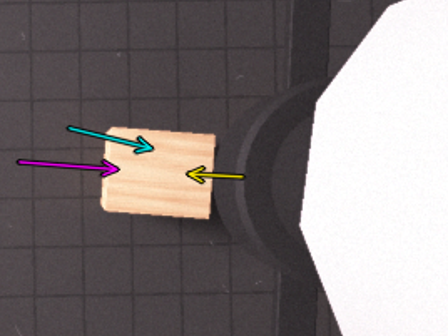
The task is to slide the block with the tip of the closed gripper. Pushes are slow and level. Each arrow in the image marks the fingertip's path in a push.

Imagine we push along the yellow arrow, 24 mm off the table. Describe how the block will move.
It slides along with almost no turn.

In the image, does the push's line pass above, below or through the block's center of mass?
Through it

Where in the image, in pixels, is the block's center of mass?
(153, 172)

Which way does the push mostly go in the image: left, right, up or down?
left

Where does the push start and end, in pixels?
From (242, 176) to (189, 174)
